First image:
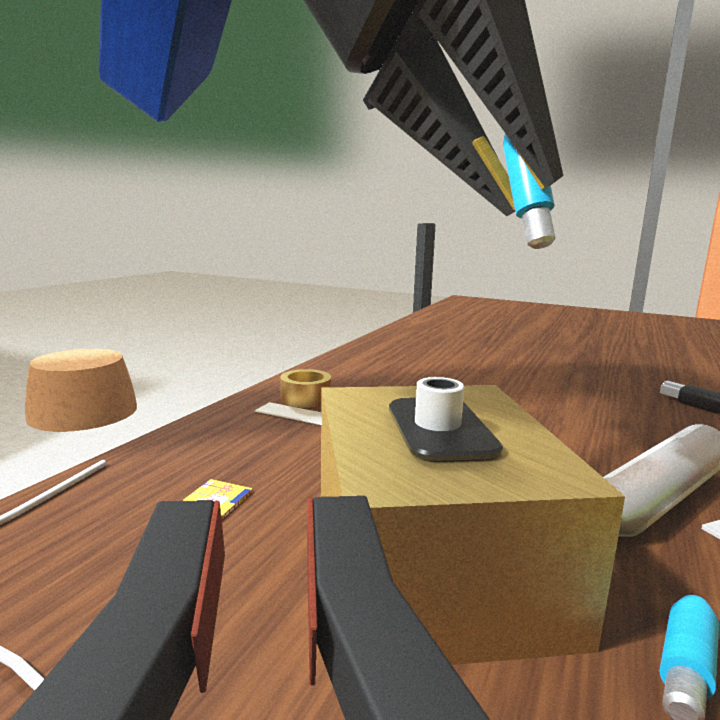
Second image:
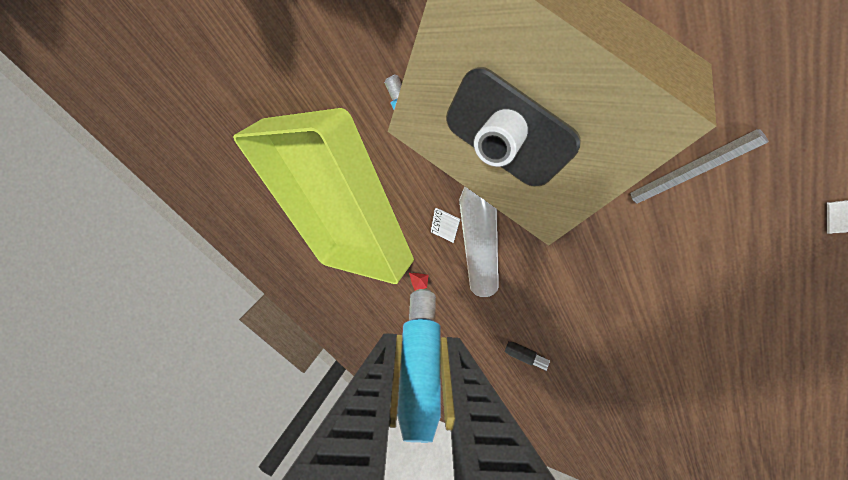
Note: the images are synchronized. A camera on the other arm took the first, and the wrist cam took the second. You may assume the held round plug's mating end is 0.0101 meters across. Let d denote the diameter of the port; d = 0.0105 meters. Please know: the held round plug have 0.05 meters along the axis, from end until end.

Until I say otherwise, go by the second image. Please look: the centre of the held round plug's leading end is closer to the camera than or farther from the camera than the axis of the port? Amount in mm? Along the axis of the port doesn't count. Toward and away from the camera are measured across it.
38.6 mm farther

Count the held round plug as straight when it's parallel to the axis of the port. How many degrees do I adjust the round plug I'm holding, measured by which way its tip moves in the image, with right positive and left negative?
27.2°

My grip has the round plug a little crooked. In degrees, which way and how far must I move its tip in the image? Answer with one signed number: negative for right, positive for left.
-27.2°

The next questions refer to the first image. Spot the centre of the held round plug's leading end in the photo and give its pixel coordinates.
(542, 245)

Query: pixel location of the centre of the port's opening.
(440, 383)

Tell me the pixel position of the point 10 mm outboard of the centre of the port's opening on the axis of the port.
(442, 357)

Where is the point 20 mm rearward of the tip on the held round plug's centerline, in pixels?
(532, 195)

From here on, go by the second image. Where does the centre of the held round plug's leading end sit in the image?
(423, 292)

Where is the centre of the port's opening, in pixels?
(494, 147)

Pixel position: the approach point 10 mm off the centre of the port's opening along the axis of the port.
(484, 161)

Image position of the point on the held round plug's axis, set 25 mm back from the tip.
(420, 357)

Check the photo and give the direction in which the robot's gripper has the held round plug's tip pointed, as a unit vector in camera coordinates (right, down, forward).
[0.03, -0.81, 0.59]

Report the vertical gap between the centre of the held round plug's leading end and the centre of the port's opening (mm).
49.8

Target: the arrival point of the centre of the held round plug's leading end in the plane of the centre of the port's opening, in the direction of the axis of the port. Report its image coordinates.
(472, 215)

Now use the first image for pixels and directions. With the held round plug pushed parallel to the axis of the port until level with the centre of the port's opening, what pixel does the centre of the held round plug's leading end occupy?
(527, 374)

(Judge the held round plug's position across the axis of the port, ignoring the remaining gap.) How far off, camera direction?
23.7 mm too far from the camera.

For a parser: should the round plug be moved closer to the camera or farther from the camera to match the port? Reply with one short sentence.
It should be moved closer to the camera.
